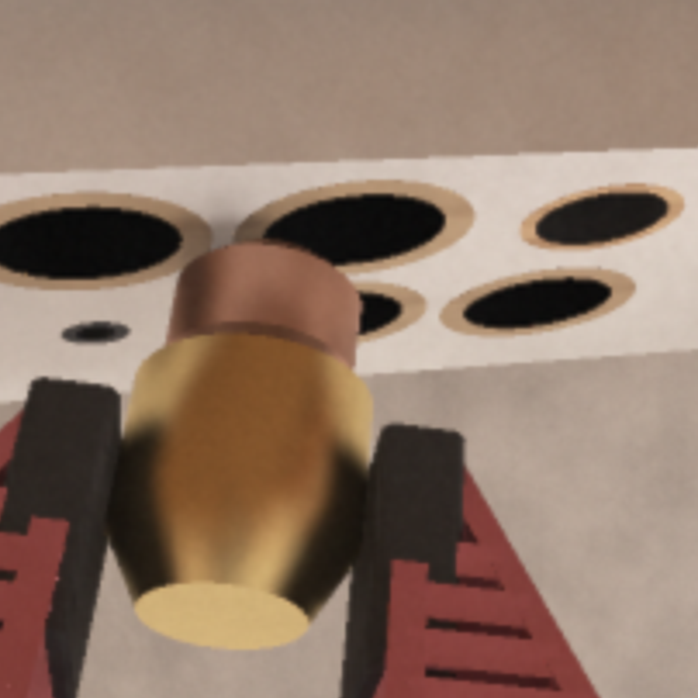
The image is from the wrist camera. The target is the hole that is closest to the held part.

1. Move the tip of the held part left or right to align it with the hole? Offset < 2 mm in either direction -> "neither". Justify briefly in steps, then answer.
Tip at (272, 277), hole at (354, 231)
Gap along the axis ≈ 3.5 mm
Pushed straight in, it lands at (268, 245)
Its miss has a component of 87.1 px left
Scale that way ≈ 10.07 px/mm
Offset = 87.1 / 10.07 = 8.6 mm
=> right
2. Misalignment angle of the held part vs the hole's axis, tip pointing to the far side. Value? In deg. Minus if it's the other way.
16
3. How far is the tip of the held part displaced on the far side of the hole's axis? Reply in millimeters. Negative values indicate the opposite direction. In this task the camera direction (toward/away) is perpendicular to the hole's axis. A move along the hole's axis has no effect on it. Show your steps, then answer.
Tip at (272, 277), hole at (354, 231)
Gap along the axis ≈ 3.5 mm
Pushed straight in, it lands at (268, 245)
Its miss has a component of 4.9 px to the far side
Scale that way ≈ 3.76 px/mm
Offset = 4.9 / 3.76 = 1.3 mm
=> 1.3
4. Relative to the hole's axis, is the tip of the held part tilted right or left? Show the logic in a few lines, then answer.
Tip at (272, 277)
30 mm back along its center line: (230, 560)
If it were straight, that would be at (302, 583)
The difference has a component of 63.8 px left
At about 11.4 px/mm, that's 63.8 / 11.4 = 5.6 mm
Its rear end leans asin(5.6 / 30) = 11° that way, so its tip points right
=> right
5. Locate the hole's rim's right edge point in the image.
(445, 221)
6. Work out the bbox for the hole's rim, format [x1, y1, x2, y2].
[262, 193, 445, 265]
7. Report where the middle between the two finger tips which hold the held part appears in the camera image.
(246, 451)
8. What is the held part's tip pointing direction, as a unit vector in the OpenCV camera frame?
[0.04, -0.81, 0.59]
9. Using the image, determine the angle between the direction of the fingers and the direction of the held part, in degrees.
0°
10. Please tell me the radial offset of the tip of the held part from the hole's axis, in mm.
8.7 mm
